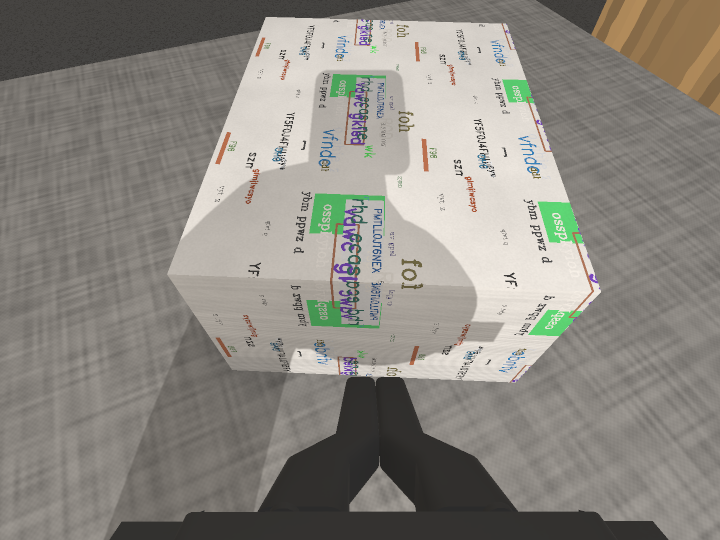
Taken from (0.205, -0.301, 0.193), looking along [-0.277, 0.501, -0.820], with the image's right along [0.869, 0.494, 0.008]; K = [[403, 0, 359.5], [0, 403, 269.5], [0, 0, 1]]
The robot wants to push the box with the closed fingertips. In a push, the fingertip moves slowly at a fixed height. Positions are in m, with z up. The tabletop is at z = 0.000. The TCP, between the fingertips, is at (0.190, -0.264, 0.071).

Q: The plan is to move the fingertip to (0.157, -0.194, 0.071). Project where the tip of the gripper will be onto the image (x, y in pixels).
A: (386, 207)

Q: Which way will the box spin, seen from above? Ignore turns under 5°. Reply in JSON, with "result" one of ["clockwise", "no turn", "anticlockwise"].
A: {"result": "no turn"}

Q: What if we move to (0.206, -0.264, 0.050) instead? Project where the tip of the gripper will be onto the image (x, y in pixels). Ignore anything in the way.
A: (413, 437)

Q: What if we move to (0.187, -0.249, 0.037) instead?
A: (383, 384)

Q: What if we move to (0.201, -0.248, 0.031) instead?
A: (414, 403)

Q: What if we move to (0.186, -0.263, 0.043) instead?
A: (364, 411)

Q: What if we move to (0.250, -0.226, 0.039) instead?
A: (562, 413)

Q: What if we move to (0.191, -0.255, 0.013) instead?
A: (381, 419)

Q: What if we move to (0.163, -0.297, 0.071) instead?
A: (235, 449)

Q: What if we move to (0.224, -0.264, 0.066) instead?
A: (478, 458)
